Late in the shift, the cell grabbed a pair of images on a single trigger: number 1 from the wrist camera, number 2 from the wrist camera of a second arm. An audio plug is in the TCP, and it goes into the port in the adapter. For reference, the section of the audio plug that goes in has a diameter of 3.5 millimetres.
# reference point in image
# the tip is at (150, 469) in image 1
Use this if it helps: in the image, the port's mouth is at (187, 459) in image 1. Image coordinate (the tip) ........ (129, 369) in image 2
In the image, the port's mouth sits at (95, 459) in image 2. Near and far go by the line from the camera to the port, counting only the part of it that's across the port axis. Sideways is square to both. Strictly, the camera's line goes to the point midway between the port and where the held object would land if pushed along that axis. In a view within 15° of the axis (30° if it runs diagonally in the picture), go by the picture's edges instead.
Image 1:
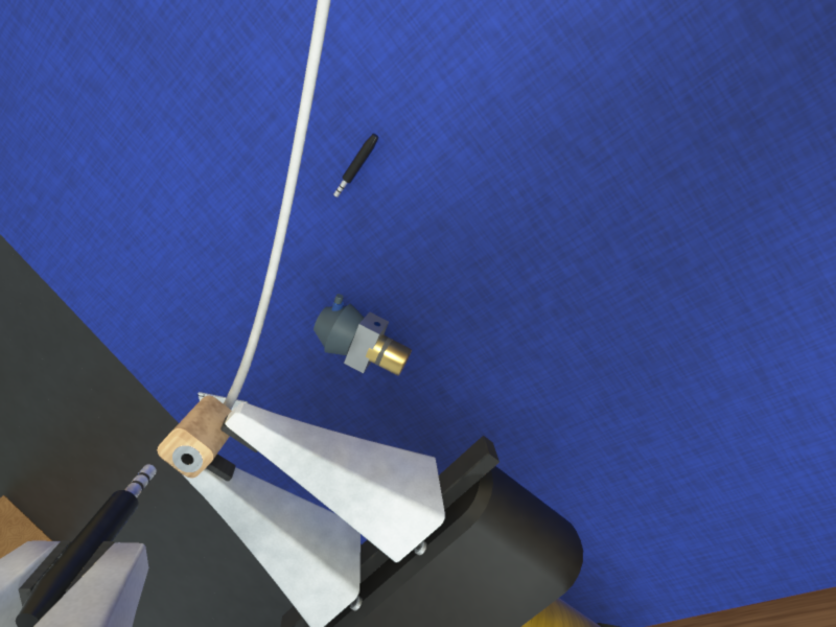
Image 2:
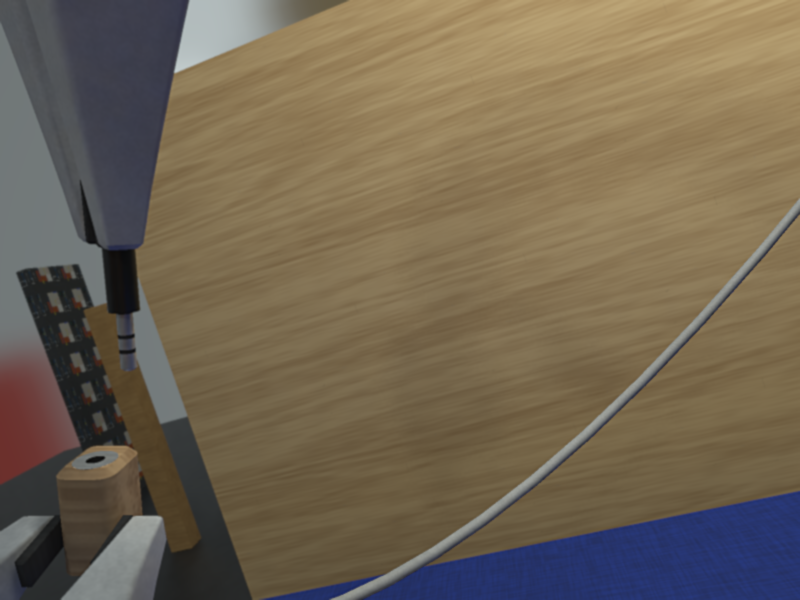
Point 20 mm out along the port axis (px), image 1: (155, 498)
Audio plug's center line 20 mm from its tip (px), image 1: (111, 518)
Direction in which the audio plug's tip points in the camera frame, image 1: [0.00, -0.31, 0.95]
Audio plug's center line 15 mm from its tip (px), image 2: (123, 306)
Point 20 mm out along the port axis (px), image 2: (87, 375)
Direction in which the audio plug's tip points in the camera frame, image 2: [-0.01, 0.98, 0.20]
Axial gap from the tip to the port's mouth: 19 mm
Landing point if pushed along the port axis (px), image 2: (135, 447)
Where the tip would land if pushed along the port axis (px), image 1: (182, 433)
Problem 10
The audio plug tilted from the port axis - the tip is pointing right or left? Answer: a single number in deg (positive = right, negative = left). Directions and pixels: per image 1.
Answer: -2
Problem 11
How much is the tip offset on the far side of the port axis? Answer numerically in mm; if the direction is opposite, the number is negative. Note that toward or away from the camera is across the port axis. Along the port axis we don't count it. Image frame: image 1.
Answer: -6
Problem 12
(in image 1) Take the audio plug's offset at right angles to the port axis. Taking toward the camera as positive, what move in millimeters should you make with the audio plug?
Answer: -6 mm
